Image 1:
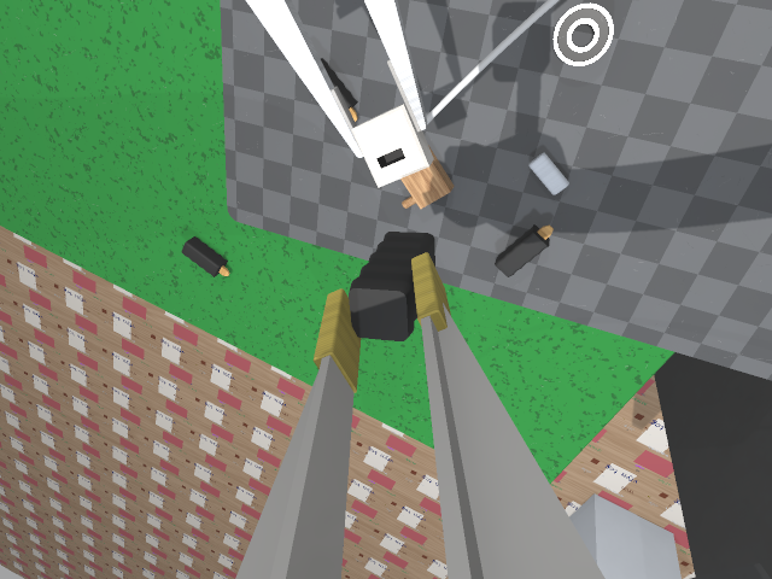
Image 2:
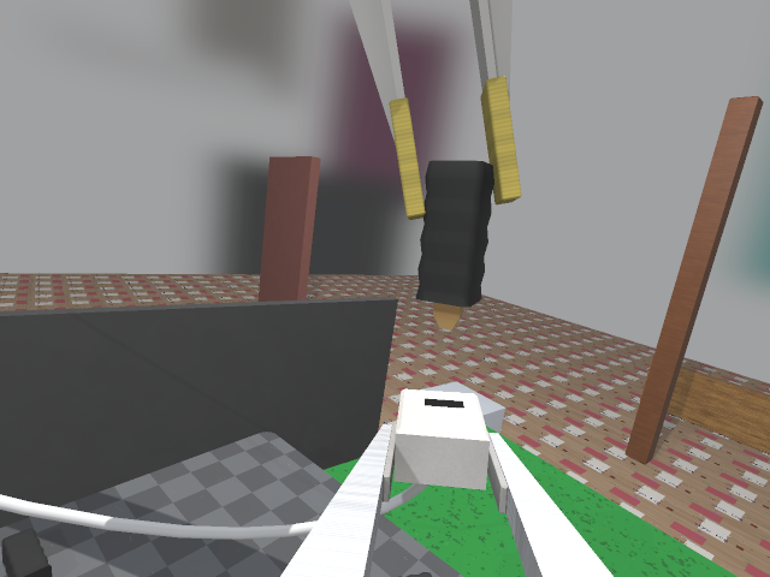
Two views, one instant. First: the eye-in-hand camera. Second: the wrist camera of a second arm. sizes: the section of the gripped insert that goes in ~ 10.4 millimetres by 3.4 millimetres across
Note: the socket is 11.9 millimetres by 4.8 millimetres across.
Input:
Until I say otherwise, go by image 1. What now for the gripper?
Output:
Tilt the gripped insert's rear end 2° right, pivoting on its leading end. Roll it 22° counterclockwise, as seen from its rear end. Move the gripped insert 1.38 cm left and 3.34 cm toward the top of the picture. Then slide it straight in.
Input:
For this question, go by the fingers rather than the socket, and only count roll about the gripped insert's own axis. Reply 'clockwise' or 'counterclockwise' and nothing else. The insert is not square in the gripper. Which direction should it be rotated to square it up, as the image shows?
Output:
counterclockwise
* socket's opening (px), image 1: (390, 158)
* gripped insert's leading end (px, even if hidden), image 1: (415, 244)
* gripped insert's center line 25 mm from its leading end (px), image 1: (402, 269)
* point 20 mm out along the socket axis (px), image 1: (380, 169)
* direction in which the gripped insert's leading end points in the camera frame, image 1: [0.25, -0.45, 0.86]
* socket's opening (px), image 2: (444, 403)
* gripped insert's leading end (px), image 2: (446, 328)
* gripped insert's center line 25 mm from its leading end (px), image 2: (452, 264)
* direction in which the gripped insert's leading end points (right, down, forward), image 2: [-0.05, 0.98, 0.21]
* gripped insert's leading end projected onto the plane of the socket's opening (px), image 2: (444, 361)
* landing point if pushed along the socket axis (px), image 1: (420, 233)
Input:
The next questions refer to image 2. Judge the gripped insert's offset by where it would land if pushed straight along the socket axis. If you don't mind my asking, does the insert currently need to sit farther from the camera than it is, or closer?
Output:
closer
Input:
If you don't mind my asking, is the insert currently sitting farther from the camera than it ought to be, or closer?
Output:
farther
